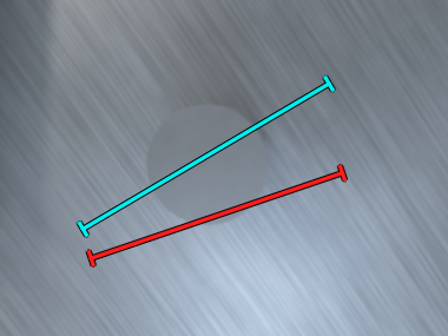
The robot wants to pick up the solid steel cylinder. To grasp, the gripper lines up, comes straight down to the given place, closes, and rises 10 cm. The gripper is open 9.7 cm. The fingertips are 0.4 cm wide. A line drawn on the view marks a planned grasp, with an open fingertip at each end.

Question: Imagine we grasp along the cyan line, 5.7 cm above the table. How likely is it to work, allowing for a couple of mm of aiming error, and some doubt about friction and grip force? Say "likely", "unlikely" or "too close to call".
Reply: unlikely
